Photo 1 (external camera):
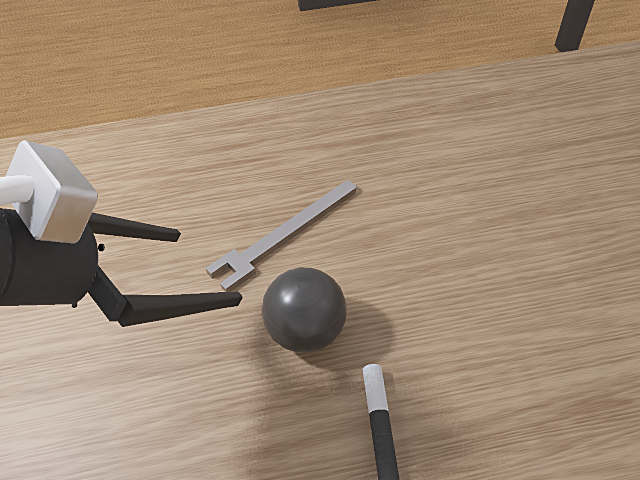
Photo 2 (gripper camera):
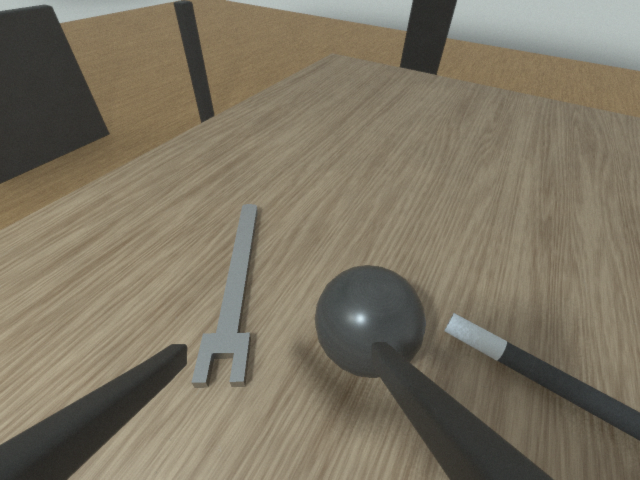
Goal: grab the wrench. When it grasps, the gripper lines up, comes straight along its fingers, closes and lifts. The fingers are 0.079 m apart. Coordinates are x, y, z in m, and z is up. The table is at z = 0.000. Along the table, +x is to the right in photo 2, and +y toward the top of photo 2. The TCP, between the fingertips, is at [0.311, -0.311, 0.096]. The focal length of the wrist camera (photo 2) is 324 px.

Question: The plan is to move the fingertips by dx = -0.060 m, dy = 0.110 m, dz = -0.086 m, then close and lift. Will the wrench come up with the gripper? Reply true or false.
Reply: true

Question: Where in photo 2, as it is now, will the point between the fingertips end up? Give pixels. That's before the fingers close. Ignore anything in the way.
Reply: [226, 274]

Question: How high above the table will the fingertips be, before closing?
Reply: 0.010 m

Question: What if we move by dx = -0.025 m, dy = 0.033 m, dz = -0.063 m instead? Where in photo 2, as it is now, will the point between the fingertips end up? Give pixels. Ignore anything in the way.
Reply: [250, 348]

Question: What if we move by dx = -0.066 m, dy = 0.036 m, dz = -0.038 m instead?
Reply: [175, 323]

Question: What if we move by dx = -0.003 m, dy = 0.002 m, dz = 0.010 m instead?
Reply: [273, 338]

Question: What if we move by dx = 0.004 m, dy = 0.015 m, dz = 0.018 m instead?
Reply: [291, 301]

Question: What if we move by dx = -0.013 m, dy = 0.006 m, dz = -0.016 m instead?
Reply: [255, 358]

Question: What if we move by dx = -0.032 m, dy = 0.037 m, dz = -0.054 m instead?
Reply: [238, 336]

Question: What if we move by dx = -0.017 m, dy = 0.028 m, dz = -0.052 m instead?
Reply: [259, 347]

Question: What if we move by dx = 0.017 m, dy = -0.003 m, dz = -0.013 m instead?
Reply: [319, 374]
